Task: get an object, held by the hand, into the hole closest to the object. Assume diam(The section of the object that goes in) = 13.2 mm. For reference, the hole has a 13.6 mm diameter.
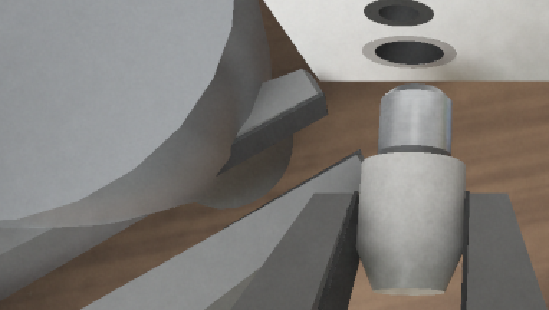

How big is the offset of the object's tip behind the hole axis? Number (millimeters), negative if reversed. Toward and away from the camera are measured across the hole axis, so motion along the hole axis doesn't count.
-4.8
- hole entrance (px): [409, 53]
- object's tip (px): [417, 92]
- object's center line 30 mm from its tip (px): [410, 258]
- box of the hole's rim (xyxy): [374, 40, 444, 64]
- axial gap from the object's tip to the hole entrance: 9.5 mm
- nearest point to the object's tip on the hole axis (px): [408, 99]
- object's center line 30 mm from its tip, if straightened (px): [412, 259]
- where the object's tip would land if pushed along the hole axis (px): [418, 44]
